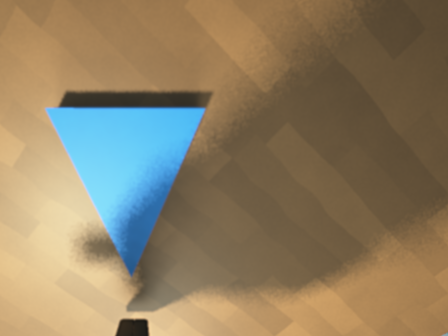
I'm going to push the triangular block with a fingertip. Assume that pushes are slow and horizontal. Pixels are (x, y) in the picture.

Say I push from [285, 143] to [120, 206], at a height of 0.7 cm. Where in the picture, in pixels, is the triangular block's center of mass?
[129, 170]

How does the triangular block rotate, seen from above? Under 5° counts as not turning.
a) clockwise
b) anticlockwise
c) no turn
a
